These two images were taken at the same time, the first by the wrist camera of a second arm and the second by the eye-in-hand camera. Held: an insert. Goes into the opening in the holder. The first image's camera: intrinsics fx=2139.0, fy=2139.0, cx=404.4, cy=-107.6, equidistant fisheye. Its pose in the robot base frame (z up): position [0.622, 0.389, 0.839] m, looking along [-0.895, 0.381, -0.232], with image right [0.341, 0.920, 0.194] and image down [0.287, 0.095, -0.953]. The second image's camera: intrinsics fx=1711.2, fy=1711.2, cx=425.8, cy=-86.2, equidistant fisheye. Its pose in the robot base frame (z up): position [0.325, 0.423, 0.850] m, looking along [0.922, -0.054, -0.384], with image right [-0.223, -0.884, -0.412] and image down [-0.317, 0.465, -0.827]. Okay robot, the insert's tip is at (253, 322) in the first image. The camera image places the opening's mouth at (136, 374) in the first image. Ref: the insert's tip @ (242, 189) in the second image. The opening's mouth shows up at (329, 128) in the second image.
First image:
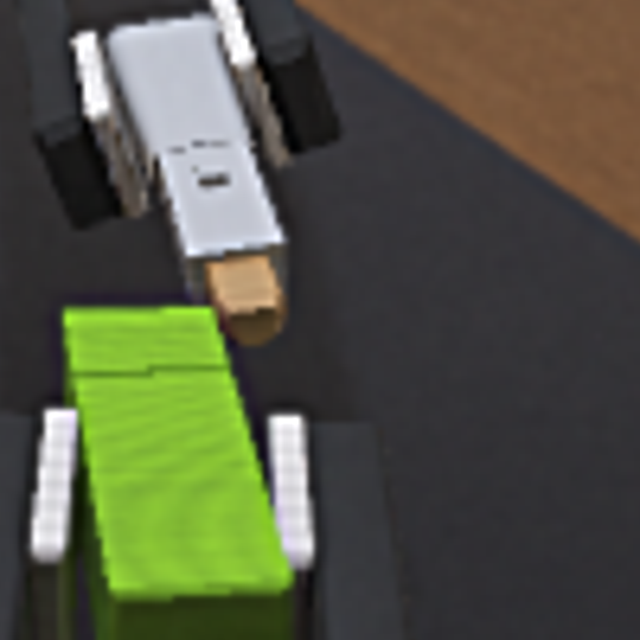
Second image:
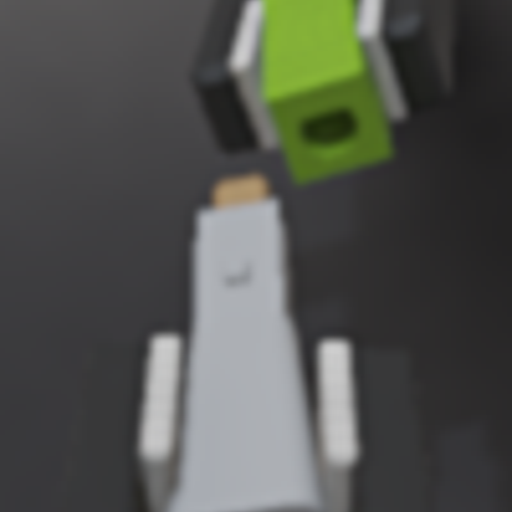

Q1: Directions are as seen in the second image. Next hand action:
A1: Twist the insert 8° counterclockwise, as seen from its back end. Shift the insert 9.5 mm right and 2.8 mm towards the camera. Then guide it straight in.
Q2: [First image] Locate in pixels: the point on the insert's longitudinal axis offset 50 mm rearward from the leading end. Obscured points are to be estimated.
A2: (175, 78)
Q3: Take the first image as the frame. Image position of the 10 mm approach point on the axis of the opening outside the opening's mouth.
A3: (123, 309)
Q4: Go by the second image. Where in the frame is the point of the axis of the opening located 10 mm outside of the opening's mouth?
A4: (333, 174)
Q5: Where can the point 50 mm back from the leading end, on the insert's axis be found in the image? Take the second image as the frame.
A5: (247, 499)
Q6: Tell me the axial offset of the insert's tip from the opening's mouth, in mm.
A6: 7.4 mm
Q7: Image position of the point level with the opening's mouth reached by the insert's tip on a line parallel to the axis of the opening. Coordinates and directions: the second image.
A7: (242, 155)
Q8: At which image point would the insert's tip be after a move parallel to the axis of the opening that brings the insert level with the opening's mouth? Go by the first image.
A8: (269, 369)
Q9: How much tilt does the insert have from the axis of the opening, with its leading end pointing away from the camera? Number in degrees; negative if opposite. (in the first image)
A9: 0
